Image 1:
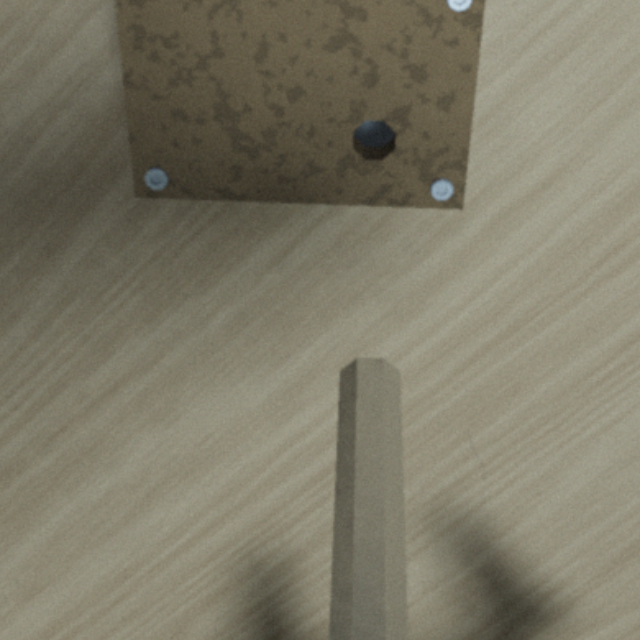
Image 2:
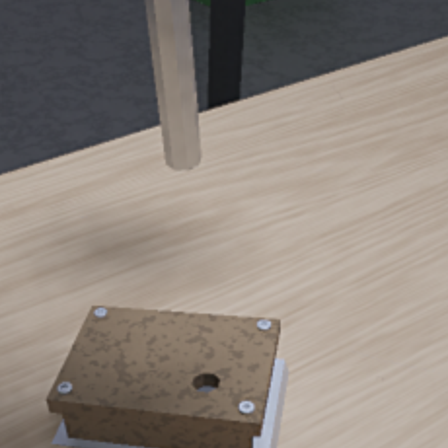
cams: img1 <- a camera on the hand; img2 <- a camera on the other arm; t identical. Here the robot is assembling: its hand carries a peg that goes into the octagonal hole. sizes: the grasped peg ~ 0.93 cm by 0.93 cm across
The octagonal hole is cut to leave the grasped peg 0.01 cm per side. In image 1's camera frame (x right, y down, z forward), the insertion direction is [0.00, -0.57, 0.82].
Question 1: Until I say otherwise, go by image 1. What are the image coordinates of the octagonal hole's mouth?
[374, 140]
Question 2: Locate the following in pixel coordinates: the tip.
[370, 377]
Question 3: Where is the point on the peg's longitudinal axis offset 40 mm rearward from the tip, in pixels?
[368, 592]
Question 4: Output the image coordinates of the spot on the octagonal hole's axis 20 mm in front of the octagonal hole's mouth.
[374, 180]
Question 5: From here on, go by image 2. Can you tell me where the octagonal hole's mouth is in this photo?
[205, 382]
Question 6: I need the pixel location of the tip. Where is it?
[183, 162]
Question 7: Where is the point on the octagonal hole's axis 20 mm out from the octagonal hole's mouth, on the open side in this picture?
[202, 339]
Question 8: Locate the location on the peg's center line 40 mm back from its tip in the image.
[168, 12]
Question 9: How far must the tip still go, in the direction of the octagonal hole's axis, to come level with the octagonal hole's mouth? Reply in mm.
84.7 mm
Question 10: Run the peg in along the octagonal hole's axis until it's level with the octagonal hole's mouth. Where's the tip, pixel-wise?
[202, 385]
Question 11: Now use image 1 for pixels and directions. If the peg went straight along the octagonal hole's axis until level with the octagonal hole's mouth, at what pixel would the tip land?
[369, 146]
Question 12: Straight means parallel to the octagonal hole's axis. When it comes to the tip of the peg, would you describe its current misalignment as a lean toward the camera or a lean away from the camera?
Toward
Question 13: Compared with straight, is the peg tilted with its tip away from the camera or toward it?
It's tilted with its tip toward the camera.
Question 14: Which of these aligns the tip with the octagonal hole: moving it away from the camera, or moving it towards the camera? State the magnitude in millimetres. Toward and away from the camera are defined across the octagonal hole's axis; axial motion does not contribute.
Towards, 1.5 mm
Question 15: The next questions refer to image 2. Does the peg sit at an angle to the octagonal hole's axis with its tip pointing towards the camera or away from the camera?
Away
